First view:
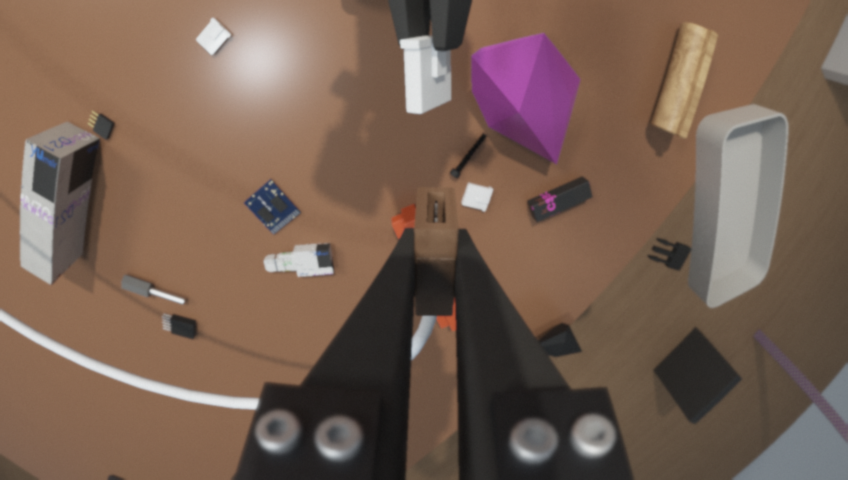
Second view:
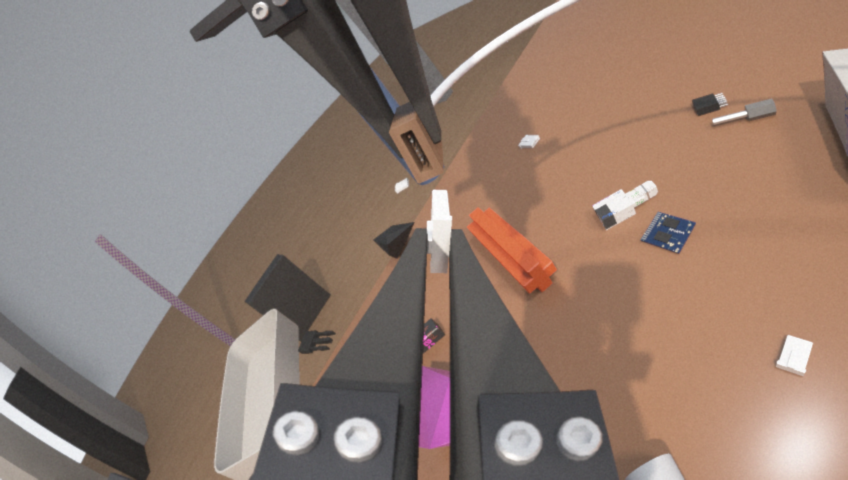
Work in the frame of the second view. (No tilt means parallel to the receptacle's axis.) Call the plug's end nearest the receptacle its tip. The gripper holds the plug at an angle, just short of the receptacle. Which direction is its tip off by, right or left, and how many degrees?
Left, 2 degrees

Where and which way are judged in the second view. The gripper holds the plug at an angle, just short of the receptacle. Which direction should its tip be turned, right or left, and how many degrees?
Right, 2 degrees

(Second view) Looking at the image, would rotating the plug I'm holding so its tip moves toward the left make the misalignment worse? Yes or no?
Yes

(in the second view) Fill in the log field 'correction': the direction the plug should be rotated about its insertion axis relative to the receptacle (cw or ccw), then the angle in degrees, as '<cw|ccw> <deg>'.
ccw 28

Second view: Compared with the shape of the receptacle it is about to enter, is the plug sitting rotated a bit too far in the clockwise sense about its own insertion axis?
Yes

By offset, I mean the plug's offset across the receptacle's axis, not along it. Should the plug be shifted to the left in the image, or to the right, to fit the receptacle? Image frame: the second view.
It should be shifted to the left.

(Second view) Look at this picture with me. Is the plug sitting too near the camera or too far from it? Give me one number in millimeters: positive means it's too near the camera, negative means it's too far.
-11 mm

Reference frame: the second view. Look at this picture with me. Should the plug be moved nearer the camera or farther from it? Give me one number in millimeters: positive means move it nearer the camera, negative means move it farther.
+11 mm
